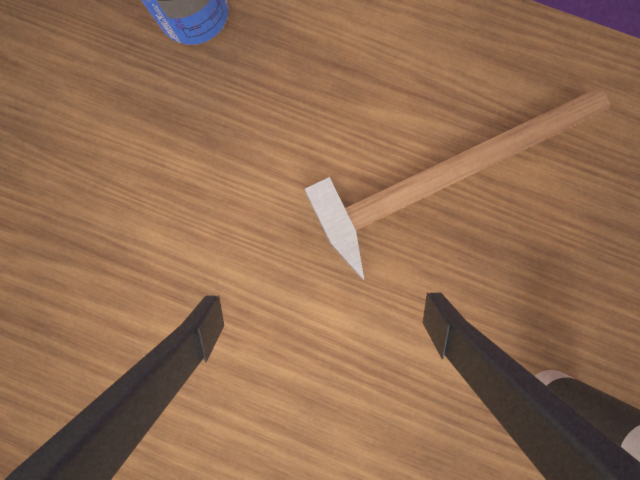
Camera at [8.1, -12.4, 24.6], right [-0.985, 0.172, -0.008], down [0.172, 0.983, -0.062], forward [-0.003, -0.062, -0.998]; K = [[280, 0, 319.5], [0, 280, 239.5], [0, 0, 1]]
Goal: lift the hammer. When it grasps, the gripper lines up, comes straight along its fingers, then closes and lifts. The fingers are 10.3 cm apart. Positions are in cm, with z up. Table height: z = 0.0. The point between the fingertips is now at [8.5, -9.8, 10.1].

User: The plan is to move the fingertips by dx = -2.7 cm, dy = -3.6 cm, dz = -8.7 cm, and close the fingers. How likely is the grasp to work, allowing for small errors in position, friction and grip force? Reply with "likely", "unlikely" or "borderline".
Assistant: likely

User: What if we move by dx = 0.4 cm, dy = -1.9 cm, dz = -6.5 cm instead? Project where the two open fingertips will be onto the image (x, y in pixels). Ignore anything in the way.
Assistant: [244, 269] and [382, 267]

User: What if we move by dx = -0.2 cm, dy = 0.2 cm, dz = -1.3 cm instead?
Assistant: [235, 309] and [420, 306]

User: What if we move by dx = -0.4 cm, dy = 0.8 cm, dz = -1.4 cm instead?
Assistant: [239, 319] and [424, 316]

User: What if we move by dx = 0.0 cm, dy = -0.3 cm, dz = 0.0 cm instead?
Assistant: [221, 305] and [423, 302]

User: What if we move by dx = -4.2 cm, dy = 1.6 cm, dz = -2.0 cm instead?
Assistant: [310, 319] and [489, 316]

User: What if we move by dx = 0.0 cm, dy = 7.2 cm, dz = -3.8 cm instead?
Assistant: [260, 414] and [425, 412]

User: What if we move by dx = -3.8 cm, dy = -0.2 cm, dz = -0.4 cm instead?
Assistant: [295, 293] and [491, 290]

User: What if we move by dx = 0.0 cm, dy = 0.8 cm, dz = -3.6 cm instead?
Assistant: [244, 312] and [406, 309]
